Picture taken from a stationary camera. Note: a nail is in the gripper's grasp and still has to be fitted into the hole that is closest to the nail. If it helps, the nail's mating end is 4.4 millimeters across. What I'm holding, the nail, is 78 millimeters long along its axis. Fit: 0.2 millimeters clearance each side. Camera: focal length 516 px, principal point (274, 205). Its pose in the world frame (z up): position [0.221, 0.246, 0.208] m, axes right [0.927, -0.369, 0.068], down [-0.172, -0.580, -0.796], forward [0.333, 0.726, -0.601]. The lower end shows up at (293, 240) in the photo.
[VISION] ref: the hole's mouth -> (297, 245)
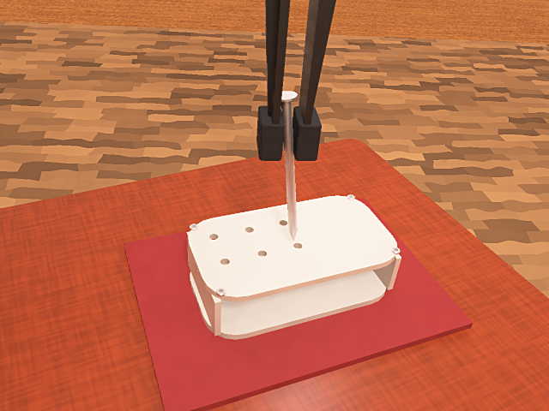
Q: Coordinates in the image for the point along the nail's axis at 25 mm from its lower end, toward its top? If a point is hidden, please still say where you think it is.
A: (291, 199)
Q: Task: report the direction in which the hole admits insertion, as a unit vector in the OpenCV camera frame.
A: [-0.07, 0.80, 0.60]
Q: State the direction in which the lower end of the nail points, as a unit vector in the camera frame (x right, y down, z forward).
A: [0.06, 0.83, 0.56]
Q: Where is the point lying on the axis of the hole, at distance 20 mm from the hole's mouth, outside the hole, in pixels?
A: (301, 215)
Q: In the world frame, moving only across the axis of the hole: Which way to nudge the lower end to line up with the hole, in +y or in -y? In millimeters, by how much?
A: 0.9 mm +y
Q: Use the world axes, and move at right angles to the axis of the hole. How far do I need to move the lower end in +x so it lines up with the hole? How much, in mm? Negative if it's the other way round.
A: +3.3
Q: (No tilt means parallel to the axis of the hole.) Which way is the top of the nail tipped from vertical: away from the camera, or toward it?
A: away
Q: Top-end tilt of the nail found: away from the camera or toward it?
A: The top end is tilted 2° away from the camera.
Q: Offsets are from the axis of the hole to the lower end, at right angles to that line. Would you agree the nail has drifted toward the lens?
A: Yes
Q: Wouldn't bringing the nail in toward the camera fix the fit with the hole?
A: No
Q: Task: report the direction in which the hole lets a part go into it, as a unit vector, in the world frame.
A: [0.00, 0.00, -1.00]
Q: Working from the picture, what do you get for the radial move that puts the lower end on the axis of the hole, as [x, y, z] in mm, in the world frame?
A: [3.3, 0.9, 0.0]
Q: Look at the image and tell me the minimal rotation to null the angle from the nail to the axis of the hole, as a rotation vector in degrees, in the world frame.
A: [6, 6, 0]
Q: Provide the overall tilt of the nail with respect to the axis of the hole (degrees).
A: 8
